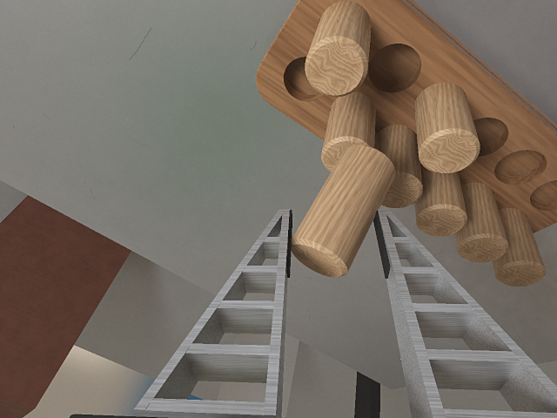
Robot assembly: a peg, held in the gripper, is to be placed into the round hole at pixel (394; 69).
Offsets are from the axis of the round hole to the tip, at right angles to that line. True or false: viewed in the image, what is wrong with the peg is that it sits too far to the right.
False
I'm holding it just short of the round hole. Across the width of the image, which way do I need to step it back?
To the right.
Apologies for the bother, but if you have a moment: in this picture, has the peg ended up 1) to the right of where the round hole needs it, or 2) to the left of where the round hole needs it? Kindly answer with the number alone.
2
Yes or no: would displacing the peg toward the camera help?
Yes
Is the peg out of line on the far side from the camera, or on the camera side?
On the far side from the camera, 17 mm.
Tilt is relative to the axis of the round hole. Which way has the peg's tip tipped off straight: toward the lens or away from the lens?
Toward the lens, by 10°.
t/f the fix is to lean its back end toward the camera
true
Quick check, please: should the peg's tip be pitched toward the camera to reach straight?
No
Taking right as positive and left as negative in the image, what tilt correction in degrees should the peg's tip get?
-20°
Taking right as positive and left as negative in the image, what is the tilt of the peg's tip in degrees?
20°
